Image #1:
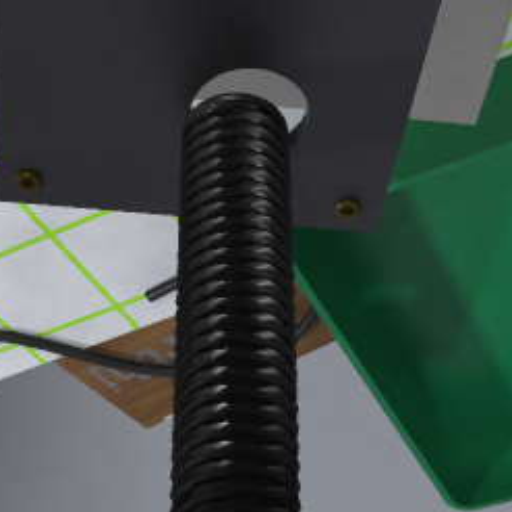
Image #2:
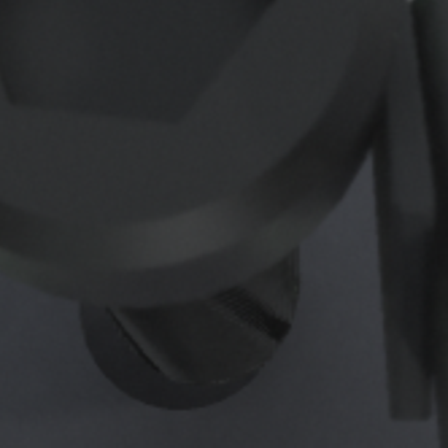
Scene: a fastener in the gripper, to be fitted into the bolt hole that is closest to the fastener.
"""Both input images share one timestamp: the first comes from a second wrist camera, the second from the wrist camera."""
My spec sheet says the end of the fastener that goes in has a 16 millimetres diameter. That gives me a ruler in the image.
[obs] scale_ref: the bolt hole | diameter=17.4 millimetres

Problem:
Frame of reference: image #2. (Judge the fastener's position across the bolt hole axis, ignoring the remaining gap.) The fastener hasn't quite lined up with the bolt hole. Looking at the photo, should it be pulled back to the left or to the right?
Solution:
It should be pulled back to the left.
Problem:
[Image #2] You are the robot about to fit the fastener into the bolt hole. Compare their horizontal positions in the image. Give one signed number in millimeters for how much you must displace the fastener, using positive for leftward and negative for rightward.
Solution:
+2.1 mm
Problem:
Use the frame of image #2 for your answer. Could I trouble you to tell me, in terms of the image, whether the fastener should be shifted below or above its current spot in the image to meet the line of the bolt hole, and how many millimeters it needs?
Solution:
Below, 0.8 mm
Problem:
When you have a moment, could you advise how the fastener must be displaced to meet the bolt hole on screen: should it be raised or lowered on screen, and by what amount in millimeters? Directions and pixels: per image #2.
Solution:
Lowered, 0.8 mm
